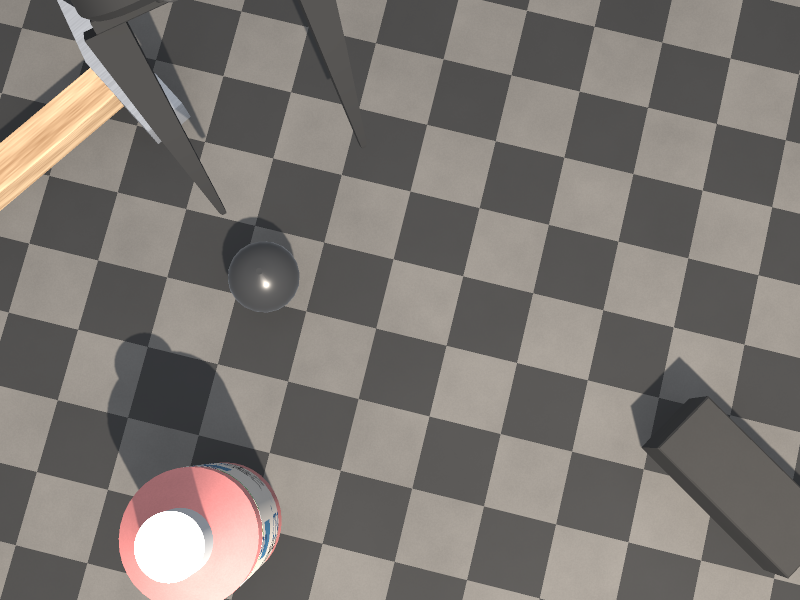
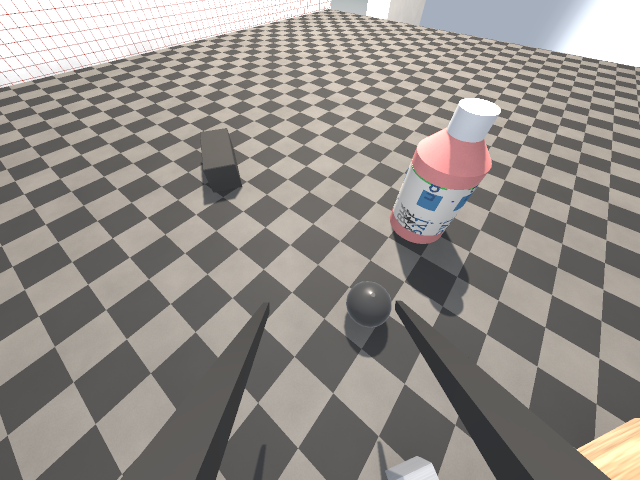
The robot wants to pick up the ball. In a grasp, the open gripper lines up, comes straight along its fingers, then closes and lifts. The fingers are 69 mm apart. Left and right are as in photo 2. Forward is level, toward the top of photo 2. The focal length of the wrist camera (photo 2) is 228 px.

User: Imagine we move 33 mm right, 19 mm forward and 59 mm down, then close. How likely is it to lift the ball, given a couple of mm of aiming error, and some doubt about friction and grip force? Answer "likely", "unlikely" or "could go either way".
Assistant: likely
